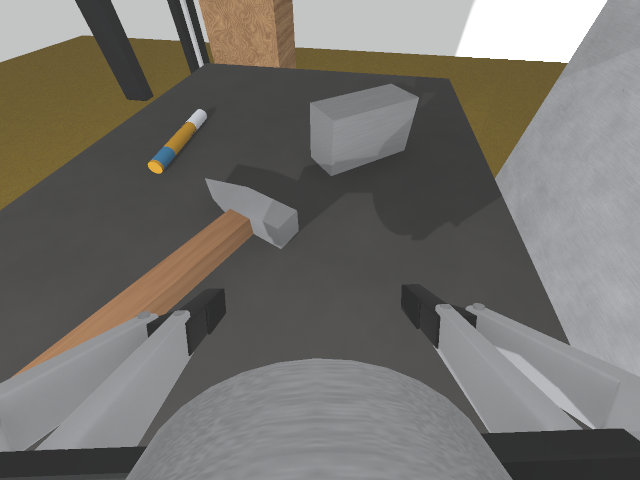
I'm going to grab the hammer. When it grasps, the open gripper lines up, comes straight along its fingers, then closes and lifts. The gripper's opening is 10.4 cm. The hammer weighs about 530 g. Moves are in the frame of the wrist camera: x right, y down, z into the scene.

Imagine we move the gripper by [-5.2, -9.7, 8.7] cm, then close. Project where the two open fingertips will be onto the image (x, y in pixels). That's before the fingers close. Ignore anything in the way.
[203, 173] and [316, 171]

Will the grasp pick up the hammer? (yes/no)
no

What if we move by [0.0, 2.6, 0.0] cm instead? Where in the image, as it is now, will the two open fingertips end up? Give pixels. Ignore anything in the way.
[225, 345] and [401, 340]

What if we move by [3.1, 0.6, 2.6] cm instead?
[283, 300] and [432, 297]

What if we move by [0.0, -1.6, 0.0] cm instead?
[225, 273] and [401, 270]
